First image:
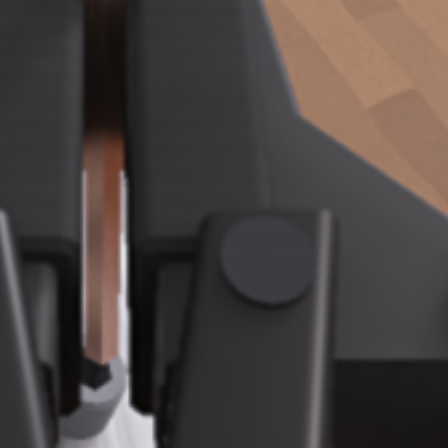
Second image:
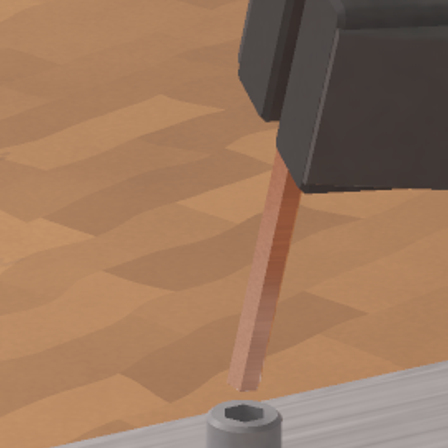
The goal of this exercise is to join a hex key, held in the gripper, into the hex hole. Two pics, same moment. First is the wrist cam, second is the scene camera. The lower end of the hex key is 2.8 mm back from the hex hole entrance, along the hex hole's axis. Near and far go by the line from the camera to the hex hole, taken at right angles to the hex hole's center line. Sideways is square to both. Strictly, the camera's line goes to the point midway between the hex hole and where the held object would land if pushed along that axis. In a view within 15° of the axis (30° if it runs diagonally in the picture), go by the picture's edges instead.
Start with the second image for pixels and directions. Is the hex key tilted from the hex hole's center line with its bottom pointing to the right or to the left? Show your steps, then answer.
Bottom at (243, 383)
20 mm back along its center line: (284, 193)
If it were straight, that would be at (248, 163)
The difference has a component of 36.8 px to the right
At about 12.3 px/mm, that's 36.8 / 12.3 = 3.0 mm
Its rear end leans asin(3.0 / 20) = 9° that way, so its bottom points to the left
So: Left
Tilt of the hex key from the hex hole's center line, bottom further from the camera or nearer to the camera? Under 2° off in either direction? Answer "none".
Further
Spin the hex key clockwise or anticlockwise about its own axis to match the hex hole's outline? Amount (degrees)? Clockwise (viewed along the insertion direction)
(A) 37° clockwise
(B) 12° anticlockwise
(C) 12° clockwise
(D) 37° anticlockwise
B
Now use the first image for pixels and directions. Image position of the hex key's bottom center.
(101, 347)
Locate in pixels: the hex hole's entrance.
(90, 368)
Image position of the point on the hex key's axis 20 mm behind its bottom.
(102, 195)
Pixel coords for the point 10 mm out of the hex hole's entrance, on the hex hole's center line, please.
(126, 294)
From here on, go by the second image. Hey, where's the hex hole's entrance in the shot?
(244, 413)
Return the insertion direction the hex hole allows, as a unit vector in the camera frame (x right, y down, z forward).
[0.04, 0.92, 0.39]
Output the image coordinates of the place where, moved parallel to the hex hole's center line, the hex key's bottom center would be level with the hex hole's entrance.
(242, 412)
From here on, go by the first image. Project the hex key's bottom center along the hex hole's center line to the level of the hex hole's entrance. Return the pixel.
(91, 367)
